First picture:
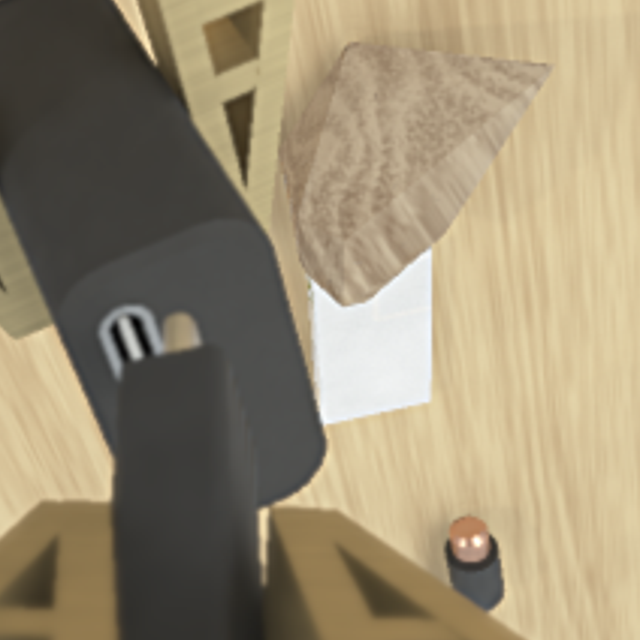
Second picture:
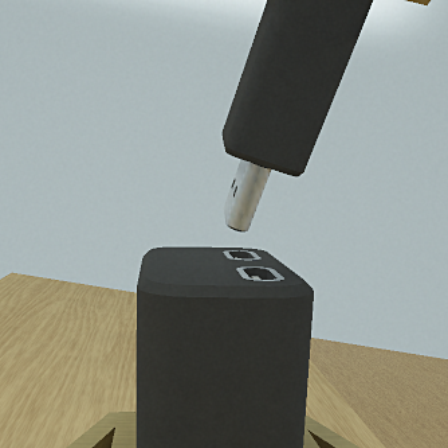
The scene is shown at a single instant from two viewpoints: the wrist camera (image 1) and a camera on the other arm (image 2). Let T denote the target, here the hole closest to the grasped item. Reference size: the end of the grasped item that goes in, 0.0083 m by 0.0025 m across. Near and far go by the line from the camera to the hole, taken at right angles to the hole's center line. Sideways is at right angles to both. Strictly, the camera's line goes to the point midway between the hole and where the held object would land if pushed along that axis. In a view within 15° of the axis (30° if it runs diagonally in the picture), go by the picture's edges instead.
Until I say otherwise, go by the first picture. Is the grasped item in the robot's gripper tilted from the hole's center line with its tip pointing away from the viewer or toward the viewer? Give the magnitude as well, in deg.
13° away

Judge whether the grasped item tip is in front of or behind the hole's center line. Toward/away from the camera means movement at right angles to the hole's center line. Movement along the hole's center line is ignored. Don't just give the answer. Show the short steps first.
The first picture: tip at [188, 355], hole at [135, 351]
The second picture: tip at [234, 220], hole at [259, 273]
Let g be the gap along the axis, d the offset away from the first picture's camera, and s the offset to the right in the first picture
s ≈ 3.6 mm
In the first picture it looks 2.1 mm out along the axis: 0.69 g + 0.72 d - 0.02 s = 2.1
In the second picture it looks 5.5 mm out along the axis: 0.99 g + 0.15 d - 0.04 s = 5.5
Solving: g = 6.1 mm, d = -2.9 mm
So: in front

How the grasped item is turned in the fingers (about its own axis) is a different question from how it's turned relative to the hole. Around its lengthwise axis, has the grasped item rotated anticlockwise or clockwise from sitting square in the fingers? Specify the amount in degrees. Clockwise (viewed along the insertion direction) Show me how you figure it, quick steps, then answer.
Across its tip, its midline runs from [173, 358] to [204, 352]
Square in the fingers, that would run from [172, 354] to [204, 356]
So it's rolled about 18° anticlockwise
So: 18° anticlockwise
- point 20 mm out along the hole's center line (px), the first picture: [218, 522]
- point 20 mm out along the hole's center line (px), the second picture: [268, 86]
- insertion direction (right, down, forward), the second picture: [-0.01, 0.97, 0.23]
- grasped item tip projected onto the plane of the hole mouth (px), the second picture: [232, 278]
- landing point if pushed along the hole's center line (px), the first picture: [163, 308]

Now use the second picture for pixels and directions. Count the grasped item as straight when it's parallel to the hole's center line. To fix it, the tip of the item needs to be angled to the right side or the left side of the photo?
It needs to be angled to the right side.

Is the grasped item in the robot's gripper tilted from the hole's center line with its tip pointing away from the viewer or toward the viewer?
away

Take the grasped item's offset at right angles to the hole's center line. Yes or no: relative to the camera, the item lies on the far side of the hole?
No

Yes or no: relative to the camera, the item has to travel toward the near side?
No
